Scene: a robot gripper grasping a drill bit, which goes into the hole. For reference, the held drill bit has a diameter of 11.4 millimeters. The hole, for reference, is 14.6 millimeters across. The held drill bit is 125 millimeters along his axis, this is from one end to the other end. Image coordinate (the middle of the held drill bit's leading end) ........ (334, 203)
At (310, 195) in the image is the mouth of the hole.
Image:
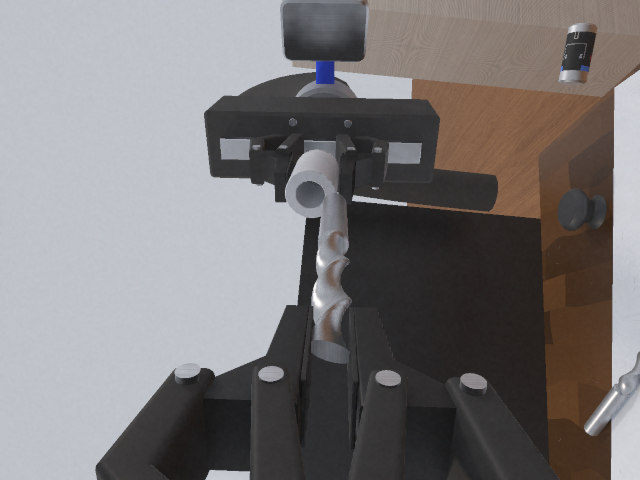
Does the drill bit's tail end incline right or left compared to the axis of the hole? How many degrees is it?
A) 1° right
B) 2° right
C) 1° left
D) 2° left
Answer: B

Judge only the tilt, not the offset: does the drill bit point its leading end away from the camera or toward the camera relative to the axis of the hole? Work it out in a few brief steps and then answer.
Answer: If it were straight, the drill bit would be seen about 24° from end-on
It's seen about 16° from end-on
Its tail end leans 24 - 16 = 8° toward the camera, so its leading end points away from the camera
So: Away

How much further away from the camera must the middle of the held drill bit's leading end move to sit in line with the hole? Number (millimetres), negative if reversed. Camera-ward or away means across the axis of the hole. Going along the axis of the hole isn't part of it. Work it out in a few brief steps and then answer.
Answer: Leading end at (334, 203), hole at (310, 195)
Gap along the axis ≈ 9.5 mm
Pushed straight in, it lands at (335, 196)
Its miss has a component of 5.5 px toward the camera
Scale that way ≈ 1.86 px/mm
Offset = 5.5 / 1.86 = 3.0 mm
So: 3.0
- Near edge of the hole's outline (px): (313, 181)
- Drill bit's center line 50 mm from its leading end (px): (333, 239)
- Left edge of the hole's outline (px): (295, 191)
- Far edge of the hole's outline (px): (307, 208)
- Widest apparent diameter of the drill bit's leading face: 19 px
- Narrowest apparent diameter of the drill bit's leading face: 18 px
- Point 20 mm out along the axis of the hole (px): (304, 211)
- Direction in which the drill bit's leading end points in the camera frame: [0.04, -0.34, 0.94]
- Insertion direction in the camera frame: [0.11, -0.47, 0.88]
